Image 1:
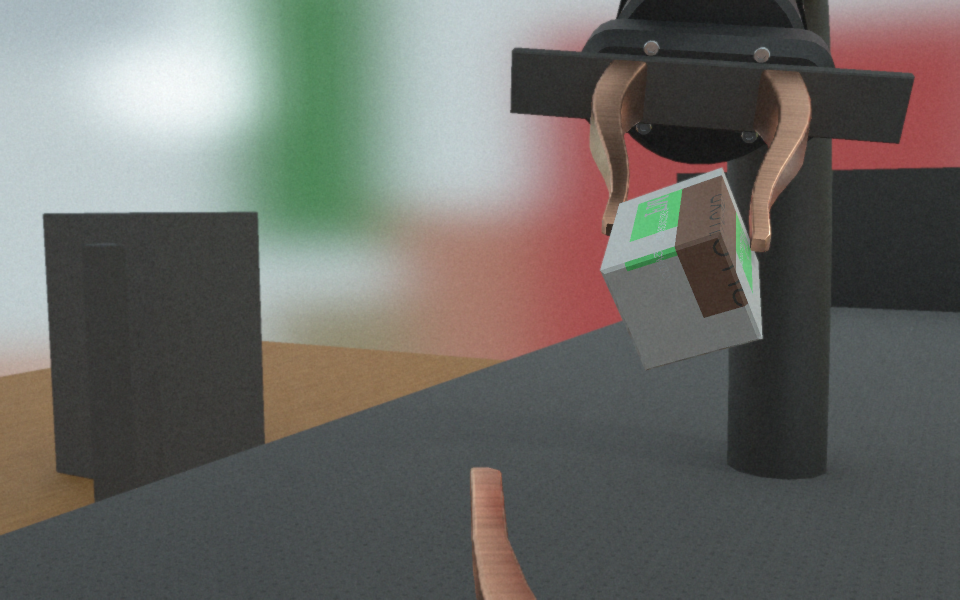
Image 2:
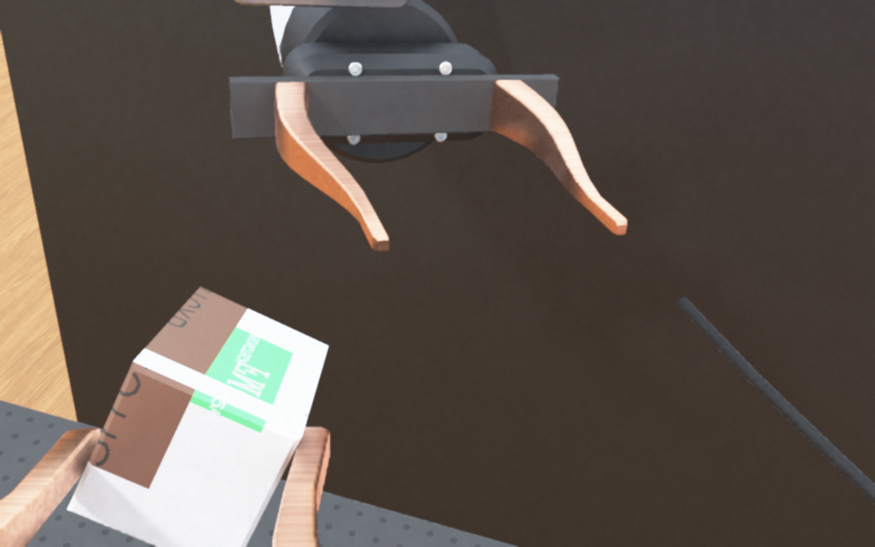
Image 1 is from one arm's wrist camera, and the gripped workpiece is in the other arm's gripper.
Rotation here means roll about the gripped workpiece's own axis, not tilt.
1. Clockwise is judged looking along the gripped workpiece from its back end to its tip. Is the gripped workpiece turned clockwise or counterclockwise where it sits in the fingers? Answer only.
Clockwise

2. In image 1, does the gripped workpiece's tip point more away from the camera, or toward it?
Toward
